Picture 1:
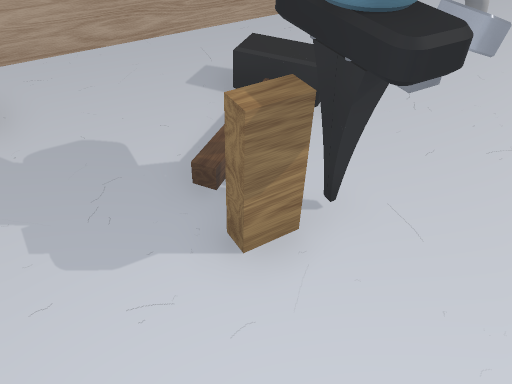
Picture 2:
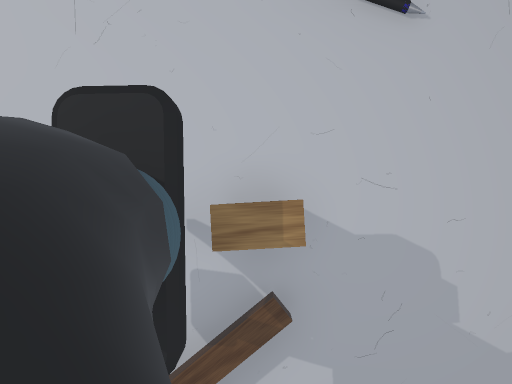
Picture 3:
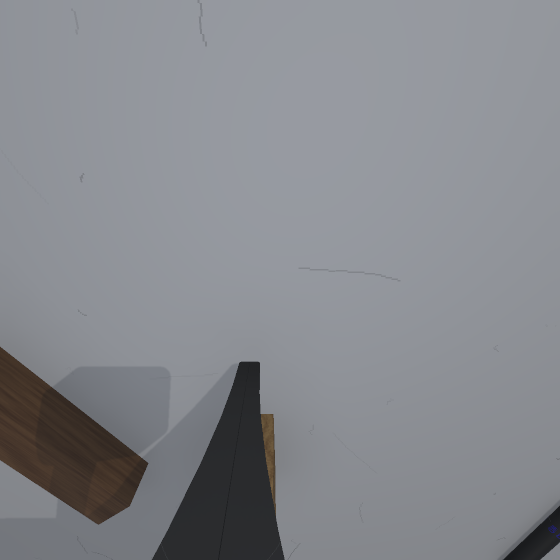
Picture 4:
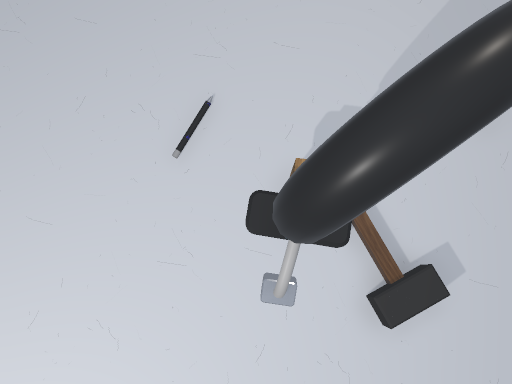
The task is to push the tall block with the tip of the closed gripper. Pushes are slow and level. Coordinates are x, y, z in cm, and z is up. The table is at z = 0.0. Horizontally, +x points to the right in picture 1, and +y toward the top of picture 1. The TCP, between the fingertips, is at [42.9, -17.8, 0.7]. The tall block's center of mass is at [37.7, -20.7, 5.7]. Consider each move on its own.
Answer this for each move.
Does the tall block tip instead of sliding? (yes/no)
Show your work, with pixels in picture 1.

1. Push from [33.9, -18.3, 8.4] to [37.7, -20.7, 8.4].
Center of mass: [266, 169]
Path: [209, 113] to [267, 134]
The push is 8.4 cm up, and the edge of the base is 1.4 cm past the center of mass.
Tipping takes table friction over about 0.2, and most tables have more.
Answer: yes

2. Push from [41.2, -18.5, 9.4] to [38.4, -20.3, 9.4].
Center of mass: [266, 169]
Path: [322, 104] to [280, 117]
The push is 9.4 cm up, and the edge of the base is 2.4 cm past the center of mass.
Tipping takes table friction over about 0.3, and most tables have more.
Answer: yes
